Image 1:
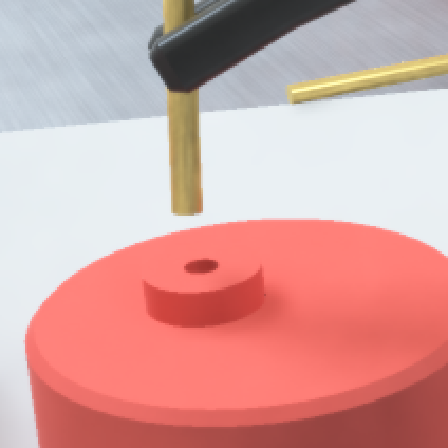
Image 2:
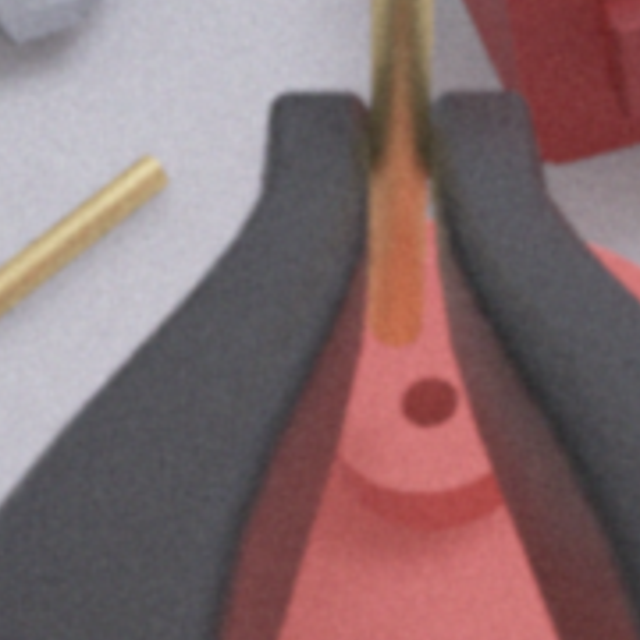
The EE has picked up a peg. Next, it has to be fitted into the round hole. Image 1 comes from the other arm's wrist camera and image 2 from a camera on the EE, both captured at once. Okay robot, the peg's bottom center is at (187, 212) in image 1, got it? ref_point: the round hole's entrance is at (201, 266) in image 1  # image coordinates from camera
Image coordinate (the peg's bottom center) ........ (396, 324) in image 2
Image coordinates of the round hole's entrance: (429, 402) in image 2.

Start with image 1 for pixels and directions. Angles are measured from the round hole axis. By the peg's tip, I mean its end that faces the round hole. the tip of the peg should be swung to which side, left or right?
right

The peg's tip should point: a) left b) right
b
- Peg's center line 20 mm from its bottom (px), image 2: (399, 158)
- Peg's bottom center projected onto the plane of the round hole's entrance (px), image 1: (194, 271)
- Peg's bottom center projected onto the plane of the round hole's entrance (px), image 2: (411, 393)
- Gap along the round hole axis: 9 mm
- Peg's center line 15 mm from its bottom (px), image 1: (182, 100)

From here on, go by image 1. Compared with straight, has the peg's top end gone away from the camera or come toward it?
Away

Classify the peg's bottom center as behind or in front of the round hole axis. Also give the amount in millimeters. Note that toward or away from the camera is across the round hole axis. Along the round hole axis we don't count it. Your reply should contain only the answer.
1 mm in front

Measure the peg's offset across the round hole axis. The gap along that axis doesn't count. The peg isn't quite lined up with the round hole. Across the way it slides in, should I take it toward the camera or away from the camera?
away
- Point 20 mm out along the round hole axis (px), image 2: (393, 233)
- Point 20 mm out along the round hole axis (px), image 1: (185, 126)
